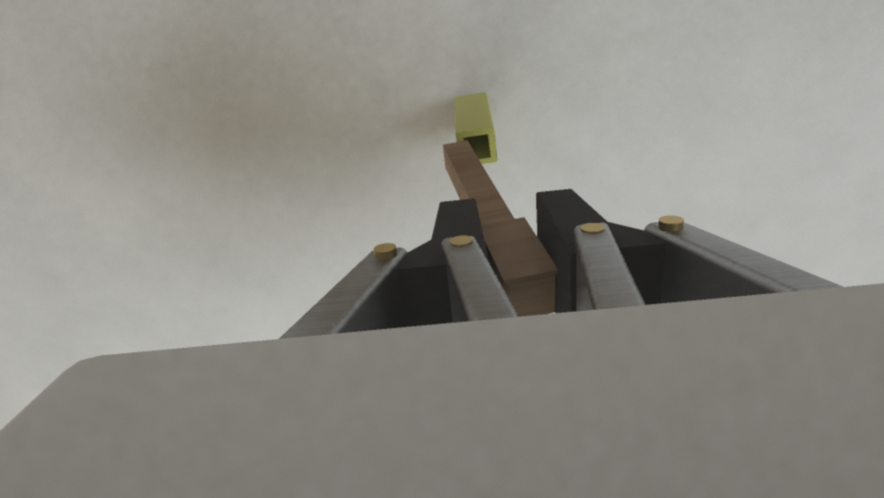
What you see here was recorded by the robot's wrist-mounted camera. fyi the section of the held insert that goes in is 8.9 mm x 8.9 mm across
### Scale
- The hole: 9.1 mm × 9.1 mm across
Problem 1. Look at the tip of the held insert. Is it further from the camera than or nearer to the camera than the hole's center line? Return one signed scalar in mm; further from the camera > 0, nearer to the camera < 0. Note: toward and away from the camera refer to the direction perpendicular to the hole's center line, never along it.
1

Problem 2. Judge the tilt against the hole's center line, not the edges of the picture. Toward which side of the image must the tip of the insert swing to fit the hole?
Right

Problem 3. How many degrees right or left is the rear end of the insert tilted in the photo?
11° right.

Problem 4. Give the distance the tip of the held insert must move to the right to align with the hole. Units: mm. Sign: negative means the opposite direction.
8

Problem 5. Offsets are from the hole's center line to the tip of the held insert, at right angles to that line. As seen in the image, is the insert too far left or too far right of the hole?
Too far left

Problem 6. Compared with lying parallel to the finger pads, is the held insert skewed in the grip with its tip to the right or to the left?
Left

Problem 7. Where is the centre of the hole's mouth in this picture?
(476, 147)

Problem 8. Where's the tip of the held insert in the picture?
(456, 154)

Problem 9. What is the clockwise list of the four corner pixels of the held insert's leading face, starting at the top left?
(442, 144), (467, 140), (469, 163), (445, 167)

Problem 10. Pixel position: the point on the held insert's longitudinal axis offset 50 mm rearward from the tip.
(493, 224)

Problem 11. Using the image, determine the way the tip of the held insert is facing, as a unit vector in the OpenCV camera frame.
[-0.18, -0.54, 0.82]

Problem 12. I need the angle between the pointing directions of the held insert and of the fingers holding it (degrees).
14°

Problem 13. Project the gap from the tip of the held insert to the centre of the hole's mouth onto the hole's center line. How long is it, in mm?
2 mm

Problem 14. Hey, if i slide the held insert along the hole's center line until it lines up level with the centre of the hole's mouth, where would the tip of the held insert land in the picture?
(456, 151)

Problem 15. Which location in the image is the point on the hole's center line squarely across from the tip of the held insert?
(477, 150)

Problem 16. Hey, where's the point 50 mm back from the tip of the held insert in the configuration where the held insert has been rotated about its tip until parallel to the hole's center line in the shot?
(459, 229)

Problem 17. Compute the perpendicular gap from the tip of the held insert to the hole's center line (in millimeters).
8 mm
